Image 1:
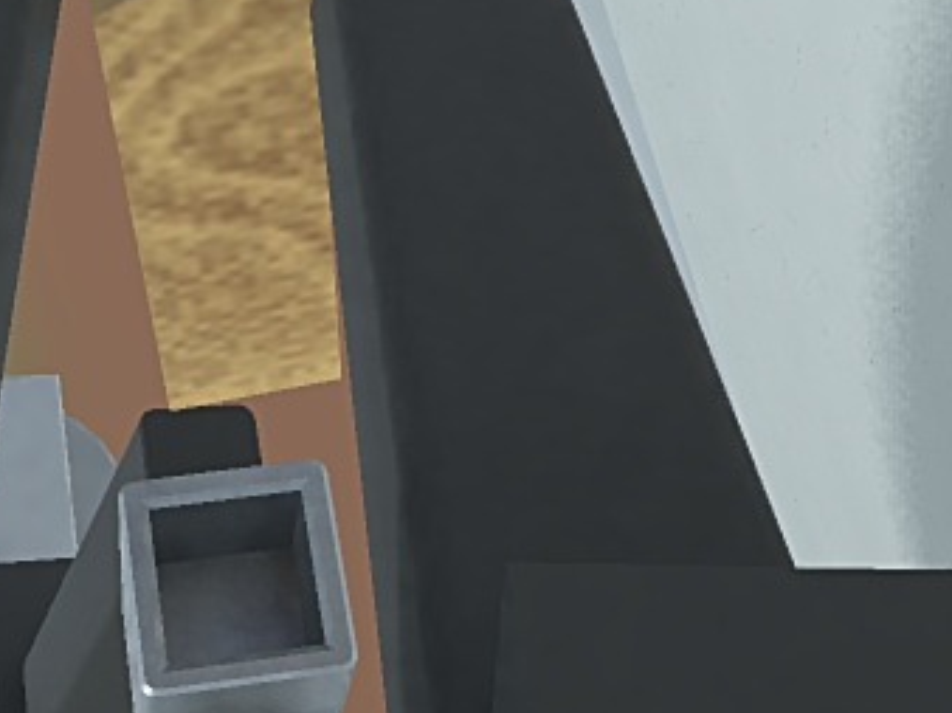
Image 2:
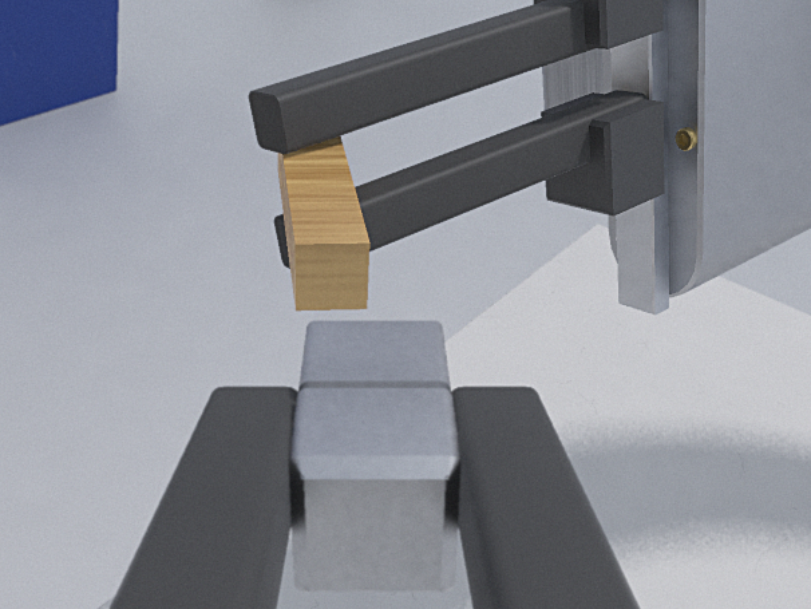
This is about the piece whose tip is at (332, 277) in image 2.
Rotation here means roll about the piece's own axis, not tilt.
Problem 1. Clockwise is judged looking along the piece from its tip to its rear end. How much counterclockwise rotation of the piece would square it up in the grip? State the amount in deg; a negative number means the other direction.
10

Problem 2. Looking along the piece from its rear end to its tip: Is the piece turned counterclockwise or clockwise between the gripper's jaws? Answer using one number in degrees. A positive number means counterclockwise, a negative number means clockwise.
10

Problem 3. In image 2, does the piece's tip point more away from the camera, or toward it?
Toward

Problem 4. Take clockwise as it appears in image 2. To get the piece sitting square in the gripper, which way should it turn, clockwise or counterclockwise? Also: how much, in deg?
Counterclockwise, 10 deg
